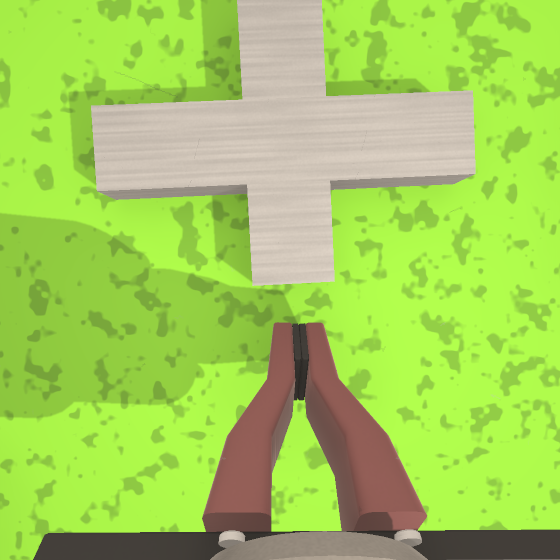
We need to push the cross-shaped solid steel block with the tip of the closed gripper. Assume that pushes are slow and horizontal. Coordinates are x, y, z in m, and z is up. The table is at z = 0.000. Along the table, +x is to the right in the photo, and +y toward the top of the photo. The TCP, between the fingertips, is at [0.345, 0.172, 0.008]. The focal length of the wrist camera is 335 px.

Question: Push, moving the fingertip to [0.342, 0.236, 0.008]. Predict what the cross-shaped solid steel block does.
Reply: It slides along with almost no turn.
